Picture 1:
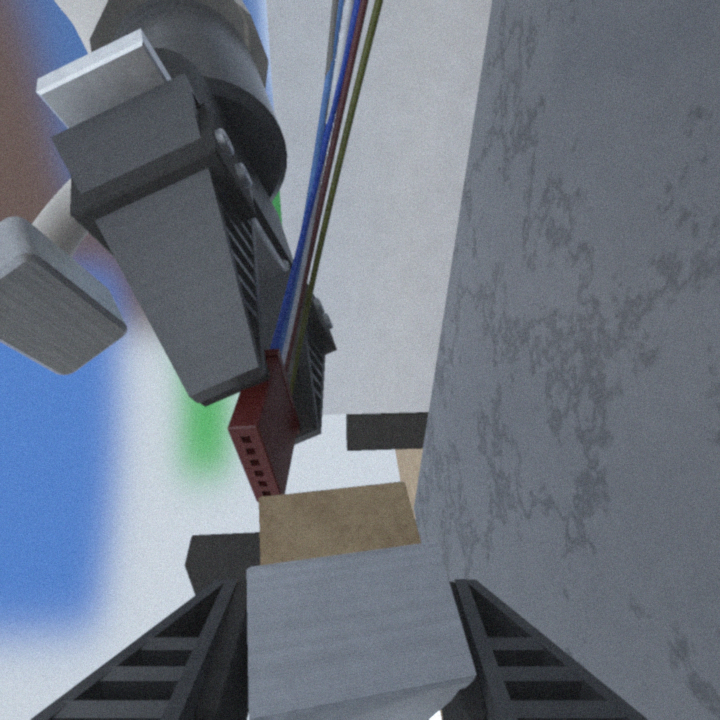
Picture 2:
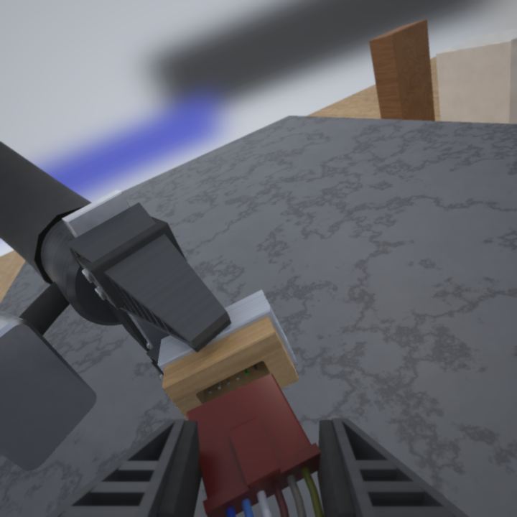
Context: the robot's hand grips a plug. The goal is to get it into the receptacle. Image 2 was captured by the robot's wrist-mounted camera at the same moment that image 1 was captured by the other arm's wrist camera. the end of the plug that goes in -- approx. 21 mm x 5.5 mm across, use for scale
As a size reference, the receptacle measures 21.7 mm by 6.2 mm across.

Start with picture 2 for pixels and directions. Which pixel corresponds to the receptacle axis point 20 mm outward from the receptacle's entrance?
(243, 442)

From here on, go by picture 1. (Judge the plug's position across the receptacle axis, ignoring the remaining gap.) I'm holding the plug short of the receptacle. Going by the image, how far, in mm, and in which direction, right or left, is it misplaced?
10.5 mm, left

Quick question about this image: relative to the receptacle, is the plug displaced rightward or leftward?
It's displaced leftward.

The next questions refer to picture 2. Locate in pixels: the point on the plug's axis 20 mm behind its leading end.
(266, 483)

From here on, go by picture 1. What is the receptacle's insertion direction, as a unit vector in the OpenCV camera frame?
[0.18, 0.71, -0.68]

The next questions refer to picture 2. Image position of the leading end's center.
(232, 398)

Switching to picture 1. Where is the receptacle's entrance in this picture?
(327, 544)

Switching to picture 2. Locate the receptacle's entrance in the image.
(233, 384)

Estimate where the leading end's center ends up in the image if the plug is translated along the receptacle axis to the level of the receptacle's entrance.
(225, 354)

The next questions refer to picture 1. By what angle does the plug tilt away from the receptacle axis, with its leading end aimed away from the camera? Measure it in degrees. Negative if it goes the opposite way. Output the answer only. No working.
-8

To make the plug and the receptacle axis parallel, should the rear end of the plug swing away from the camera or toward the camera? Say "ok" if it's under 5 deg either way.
Toward

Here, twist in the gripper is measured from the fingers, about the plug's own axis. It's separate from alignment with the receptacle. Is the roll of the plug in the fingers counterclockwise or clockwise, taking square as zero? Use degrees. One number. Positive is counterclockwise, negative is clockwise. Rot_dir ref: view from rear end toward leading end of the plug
9

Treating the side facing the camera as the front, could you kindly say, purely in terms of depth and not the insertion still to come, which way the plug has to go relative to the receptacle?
Toward the front

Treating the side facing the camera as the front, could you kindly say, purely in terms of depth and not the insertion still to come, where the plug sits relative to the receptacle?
Behind it

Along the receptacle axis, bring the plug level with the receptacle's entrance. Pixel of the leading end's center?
(260, 560)

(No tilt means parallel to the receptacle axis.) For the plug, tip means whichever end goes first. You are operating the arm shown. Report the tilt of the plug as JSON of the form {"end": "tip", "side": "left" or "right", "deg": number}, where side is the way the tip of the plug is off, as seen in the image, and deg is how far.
{"end": "tip", "side": "left", "deg": 13}

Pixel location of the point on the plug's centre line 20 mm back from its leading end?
(276, 394)

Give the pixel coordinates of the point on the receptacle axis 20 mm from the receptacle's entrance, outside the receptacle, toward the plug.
(313, 440)

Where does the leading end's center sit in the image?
(257, 468)

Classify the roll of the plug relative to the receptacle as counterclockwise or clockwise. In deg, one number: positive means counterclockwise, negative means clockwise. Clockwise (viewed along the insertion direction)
-12
